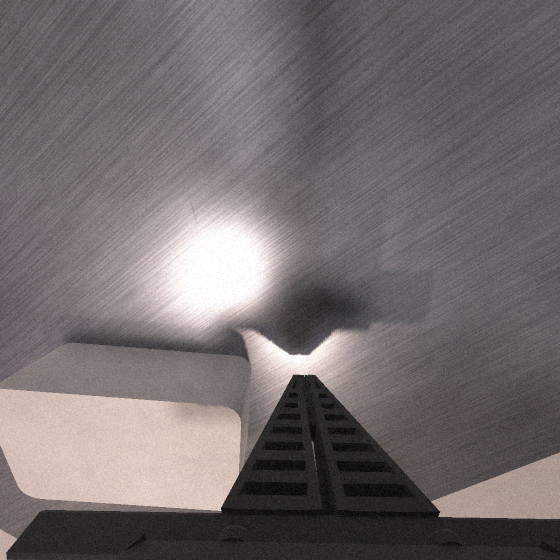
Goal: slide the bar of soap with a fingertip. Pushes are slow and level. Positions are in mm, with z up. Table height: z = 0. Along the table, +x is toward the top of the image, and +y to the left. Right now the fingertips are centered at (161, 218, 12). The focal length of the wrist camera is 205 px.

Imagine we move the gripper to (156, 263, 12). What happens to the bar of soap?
It slides, and turns counterclockwise by about 10° (seen from above).

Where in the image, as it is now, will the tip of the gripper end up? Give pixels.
(196, 390)

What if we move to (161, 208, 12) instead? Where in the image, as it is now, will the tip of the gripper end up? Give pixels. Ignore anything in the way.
(327, 381)

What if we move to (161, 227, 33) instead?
(281, 431)

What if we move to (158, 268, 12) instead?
(182, 386)
